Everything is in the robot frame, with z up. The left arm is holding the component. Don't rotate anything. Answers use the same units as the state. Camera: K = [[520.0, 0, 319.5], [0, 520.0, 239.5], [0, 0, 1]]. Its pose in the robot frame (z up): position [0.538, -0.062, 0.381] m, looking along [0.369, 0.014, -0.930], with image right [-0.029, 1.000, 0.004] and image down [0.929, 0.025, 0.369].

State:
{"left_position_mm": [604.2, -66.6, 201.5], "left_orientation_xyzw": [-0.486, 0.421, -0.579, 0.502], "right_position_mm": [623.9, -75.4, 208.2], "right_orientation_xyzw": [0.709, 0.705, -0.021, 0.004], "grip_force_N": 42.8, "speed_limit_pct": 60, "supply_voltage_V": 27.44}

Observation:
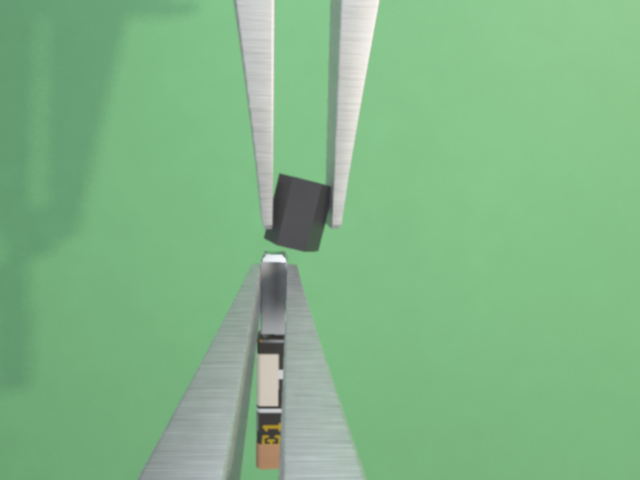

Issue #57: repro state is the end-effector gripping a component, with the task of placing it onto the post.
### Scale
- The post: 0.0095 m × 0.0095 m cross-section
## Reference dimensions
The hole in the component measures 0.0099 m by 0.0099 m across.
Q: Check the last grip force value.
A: 42.8 N
